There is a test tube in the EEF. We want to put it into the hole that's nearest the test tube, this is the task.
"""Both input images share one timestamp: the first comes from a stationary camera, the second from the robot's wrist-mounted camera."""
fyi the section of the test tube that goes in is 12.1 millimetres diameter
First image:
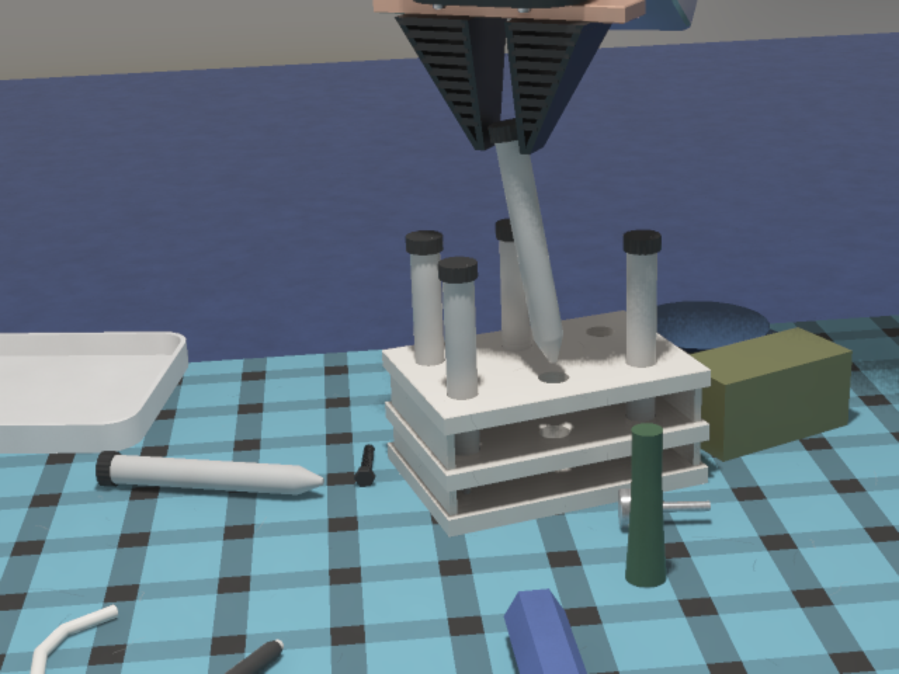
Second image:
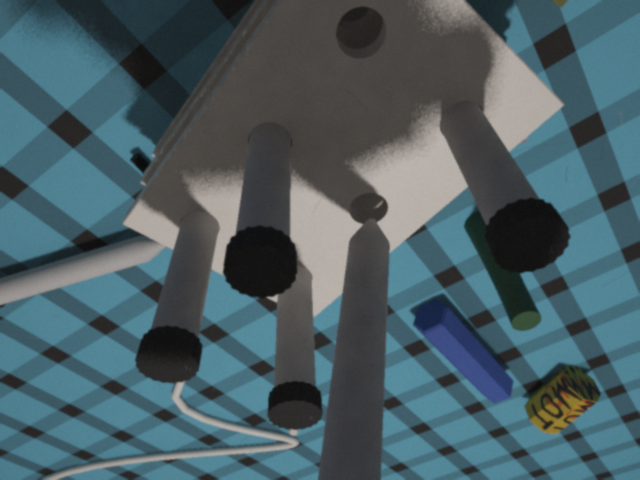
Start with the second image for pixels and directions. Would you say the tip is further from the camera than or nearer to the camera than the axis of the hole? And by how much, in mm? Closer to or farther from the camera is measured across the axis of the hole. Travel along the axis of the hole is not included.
0.0 mm
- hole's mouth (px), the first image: (553, 377)
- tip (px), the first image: (553, 361)
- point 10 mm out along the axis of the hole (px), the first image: (553, 354)
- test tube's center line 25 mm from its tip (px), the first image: (542, 302)
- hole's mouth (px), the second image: (368, 209)
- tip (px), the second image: (371, 222)
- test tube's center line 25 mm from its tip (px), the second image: (366, 280)
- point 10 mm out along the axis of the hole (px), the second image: (372, 228)
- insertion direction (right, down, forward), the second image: [-0.04, -0.64, 0.77]
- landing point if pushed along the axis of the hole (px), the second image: (368, 209)
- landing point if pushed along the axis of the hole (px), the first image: (553, 377)
